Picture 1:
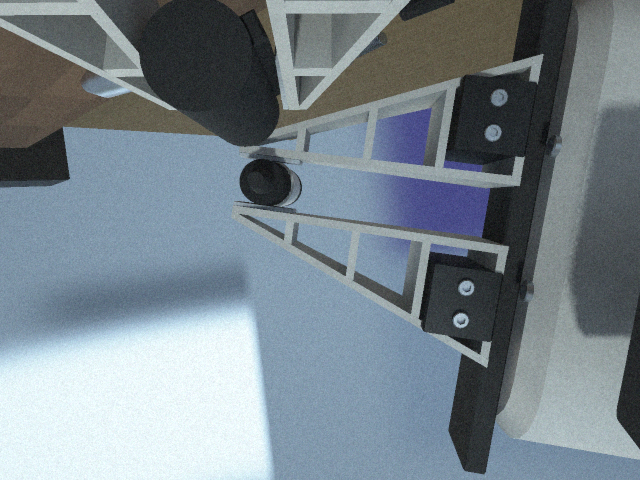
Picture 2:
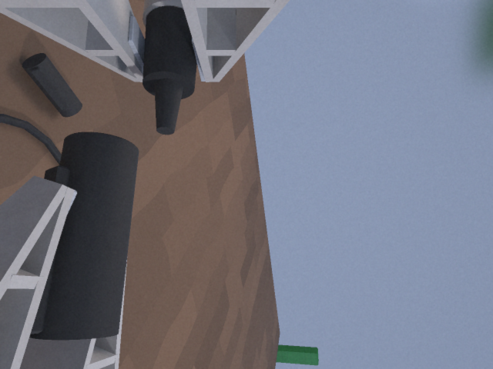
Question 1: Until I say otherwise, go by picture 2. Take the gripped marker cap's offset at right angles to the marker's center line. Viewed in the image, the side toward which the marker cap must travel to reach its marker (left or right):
Right

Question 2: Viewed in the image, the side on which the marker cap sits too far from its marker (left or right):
Left

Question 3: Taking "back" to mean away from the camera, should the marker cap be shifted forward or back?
forward

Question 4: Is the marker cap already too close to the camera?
No

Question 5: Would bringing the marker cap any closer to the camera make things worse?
No
